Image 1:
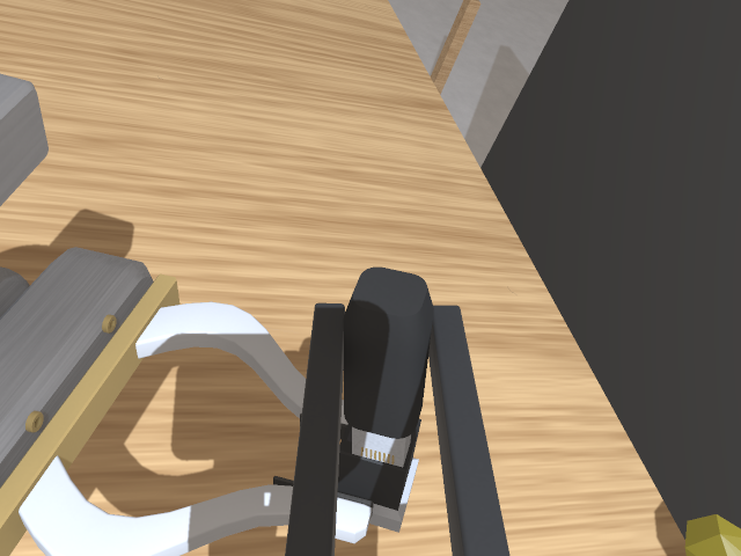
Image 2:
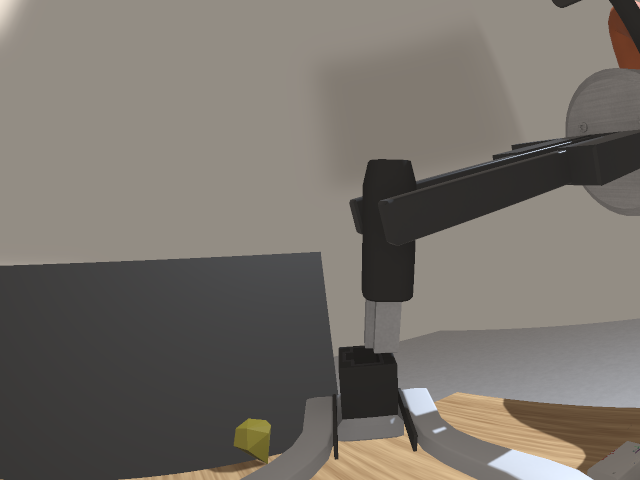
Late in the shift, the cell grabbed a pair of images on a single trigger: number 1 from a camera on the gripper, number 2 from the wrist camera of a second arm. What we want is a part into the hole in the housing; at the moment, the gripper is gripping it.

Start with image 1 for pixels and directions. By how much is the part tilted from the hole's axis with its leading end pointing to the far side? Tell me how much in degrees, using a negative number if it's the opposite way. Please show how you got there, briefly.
Leading end at x=381, y=448
50 mm back along its center line: x=390, y=292
If it were straight, that would be at x=410, y=280
The difference has a component of 14.4 px to the near side
At about 3.77 px/mm, that's 14.4 / 3.77 = 3.8 mm
Its tail end leans asin(3.8 / 50) = 4° that way, so its leading end points to the far side
Answer: 4

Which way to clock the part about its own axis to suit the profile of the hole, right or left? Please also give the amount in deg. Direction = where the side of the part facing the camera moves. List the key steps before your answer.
Across its leading end, its midline runs from x=356, y=442 to x=406, y=455
Matched to the hole, that would run from x=356, y=442 to x=406, y=455
So it's rolled about 0°
Answer: 0 deg

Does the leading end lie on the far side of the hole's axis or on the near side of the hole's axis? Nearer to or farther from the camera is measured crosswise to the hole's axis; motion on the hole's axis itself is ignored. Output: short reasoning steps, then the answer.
Image 1: leading end at x=381, y=448, hole at x=380, y=434
Image 2: leading end at x=383, y=344, hole at x=365, y=355
Let g be the gap along the axis, d the offset away from image 1's camera, and s the offset to the right in image 1
s ≈ 0.7 mm
In image 1 it looks -3.0 mm out along the axis: 0.61 g + 0.8 d = -3.0
In image 2 it looks 2.6 mm out along the axis: 0.92 g - 0.07 d + 0.38 s = 2.6
Solving: g = 2.1 mm, d = -5.4 mm
Answer: near side

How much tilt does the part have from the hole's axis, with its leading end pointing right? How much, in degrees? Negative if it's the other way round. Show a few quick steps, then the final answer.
Leading end at x=381, y=448
50 mm back along its center line: x=390, y=292
If it were straight, that would be at x=410, y=280
The difference has a component of 18.1 px left
At about 5.69 px/mm, that's 18.1 / 5.69 = 3.2 mm
Its tail end leans asin(3.2 / 50) = 4° that way, so its leading end points right
Answer: 4
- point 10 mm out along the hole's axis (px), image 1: x=385, y=406
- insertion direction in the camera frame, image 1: [-0.10, 0.75, 0.66]
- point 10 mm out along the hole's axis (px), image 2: x=364, y=321
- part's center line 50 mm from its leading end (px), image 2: x=388, y=163
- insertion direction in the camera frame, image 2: [0.08, 0.99, 0.07]
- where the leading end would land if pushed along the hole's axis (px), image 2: x=383, y=351
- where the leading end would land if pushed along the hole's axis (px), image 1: x=380, y=454
